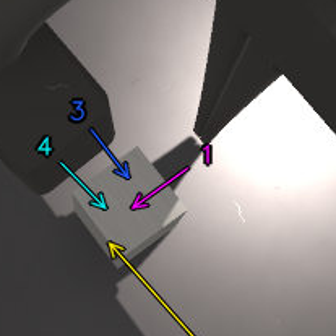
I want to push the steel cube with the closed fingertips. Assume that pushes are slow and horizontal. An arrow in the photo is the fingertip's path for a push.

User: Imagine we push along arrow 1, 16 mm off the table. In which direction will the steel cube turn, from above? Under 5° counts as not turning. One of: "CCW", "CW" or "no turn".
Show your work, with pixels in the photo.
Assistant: The push goes from (187, 168) to (133, 207).
In the photo, it goes mostly left.
The center of mass is at (127, 210).
The push's line passes through the center of mass.
Pushing left, through the center of mass, slides it with almost no turn.
Answer: no turn
